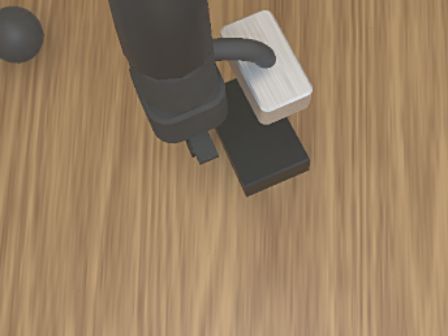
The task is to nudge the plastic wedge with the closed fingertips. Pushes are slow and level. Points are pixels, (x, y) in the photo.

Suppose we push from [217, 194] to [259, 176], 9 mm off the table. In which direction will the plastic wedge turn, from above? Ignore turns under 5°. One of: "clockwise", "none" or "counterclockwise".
counterclockwise
